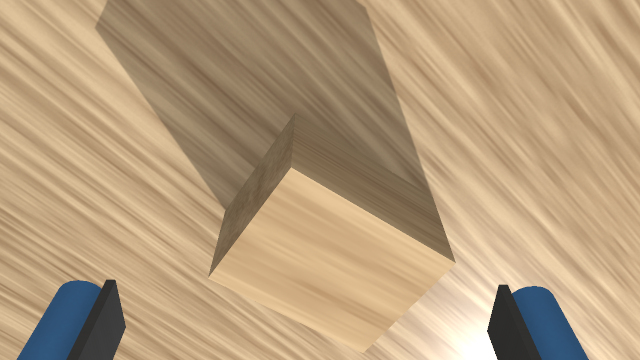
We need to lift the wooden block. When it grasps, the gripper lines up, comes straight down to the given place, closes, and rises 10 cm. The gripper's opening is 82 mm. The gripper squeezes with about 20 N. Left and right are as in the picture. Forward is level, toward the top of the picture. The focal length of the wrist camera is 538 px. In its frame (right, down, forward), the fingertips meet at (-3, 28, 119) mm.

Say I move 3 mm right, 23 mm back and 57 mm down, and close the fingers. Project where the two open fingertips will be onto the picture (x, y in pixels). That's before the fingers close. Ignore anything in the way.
(195, 234) and (441, 238)

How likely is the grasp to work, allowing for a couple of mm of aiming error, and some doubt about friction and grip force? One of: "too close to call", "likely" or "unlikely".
likely
